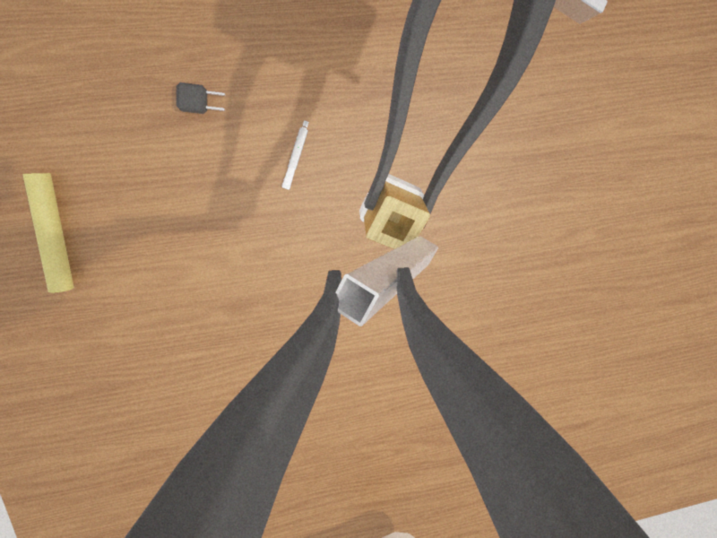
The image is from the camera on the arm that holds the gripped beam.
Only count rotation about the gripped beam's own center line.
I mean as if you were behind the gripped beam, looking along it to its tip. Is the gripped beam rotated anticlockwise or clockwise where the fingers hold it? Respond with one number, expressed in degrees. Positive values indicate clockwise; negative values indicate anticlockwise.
30
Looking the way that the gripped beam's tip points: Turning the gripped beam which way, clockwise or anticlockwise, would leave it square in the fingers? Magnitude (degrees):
30° anticlockwise
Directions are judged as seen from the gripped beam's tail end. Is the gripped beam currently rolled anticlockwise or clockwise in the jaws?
Clockwise
